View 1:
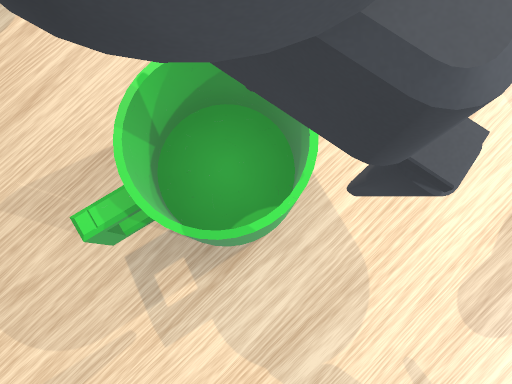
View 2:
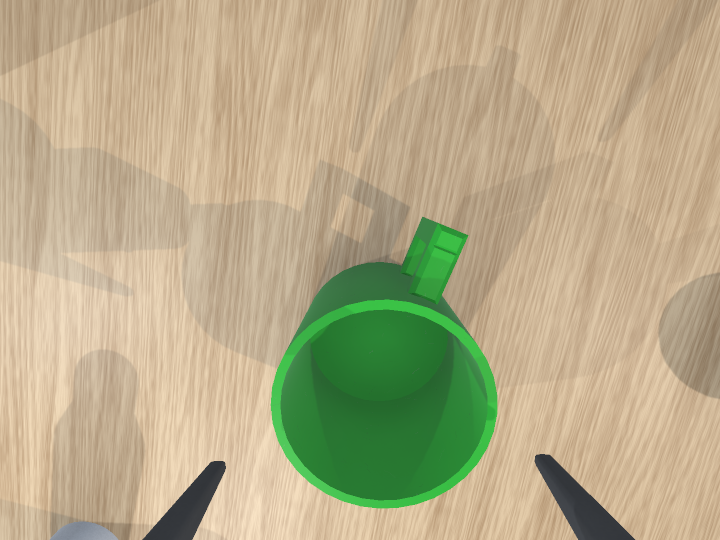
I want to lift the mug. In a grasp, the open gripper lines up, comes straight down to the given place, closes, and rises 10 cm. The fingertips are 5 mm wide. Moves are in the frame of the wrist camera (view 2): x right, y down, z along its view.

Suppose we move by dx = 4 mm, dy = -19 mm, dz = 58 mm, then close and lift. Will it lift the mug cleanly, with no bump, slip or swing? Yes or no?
Yes

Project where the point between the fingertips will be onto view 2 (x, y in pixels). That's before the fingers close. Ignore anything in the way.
[382, 362]

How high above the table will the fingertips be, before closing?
34 mm

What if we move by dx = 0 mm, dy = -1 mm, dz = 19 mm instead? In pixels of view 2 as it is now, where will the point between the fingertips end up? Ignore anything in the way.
[376, 434]

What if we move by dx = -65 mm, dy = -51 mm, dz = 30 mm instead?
[212, 298]
